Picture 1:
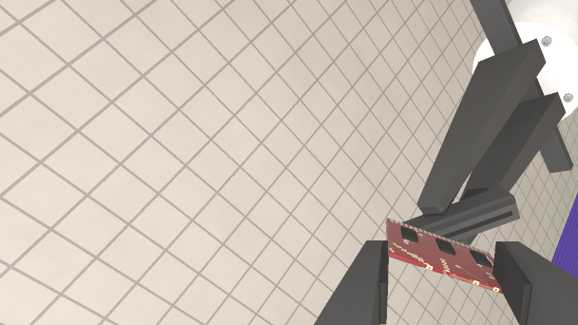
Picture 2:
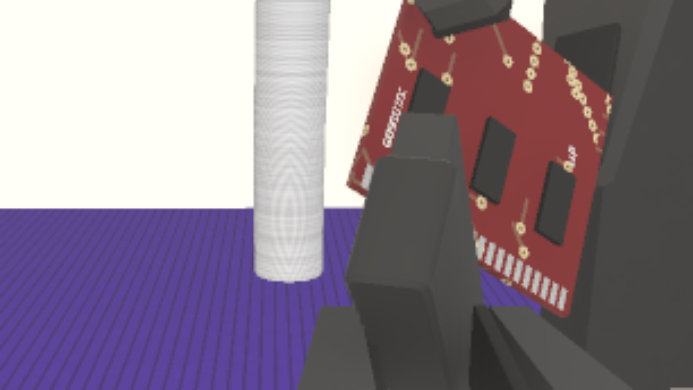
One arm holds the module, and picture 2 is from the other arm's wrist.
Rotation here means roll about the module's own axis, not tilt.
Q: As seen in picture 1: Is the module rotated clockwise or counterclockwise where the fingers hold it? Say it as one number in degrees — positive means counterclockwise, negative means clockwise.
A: -19
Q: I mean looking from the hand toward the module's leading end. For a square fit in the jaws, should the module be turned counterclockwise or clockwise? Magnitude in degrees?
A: Counterclockwise, 19°
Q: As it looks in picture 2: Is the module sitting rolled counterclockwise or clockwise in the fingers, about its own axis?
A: Counterclockwise
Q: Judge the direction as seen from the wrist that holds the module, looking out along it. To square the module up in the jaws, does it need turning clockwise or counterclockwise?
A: Counterclockwise
